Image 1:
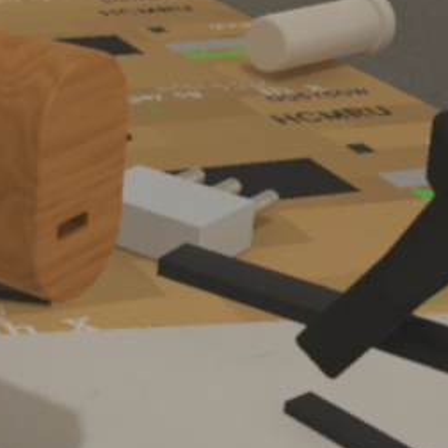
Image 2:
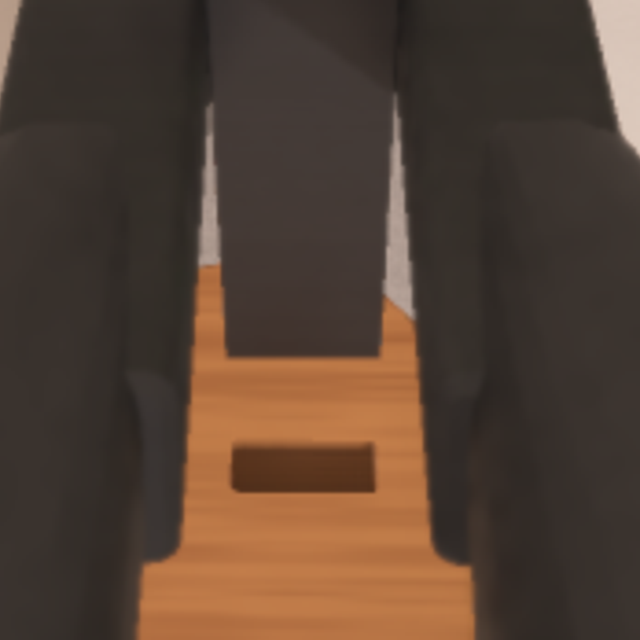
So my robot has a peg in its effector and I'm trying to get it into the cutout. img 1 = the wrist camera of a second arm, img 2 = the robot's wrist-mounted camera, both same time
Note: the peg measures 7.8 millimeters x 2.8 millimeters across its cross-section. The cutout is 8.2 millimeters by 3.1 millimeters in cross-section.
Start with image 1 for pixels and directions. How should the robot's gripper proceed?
It's lined up and straight, so push it straight in.
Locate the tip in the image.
(171, 258)
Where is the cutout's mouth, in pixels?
(72, 226)
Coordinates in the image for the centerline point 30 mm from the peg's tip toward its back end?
(367, 322)
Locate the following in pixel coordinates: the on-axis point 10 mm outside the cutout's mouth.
(127, 244)
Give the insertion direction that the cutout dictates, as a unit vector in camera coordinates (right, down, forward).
[-0.76, -0.25, 0.60]
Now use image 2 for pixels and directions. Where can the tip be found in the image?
(303, 334)
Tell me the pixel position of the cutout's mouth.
(303, 466)
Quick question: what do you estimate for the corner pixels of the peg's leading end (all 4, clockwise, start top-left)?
(226, 309), (380, 309), (381, 359), (225, 358)
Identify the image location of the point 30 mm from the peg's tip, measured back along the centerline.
(302, 26)
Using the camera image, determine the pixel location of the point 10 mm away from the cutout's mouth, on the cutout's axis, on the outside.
(303, 394)
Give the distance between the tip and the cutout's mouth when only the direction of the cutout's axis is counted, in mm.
18 mm
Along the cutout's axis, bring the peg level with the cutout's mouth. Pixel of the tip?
(303, 466)
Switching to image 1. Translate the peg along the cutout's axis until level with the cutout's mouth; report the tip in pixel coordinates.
(72, 226)
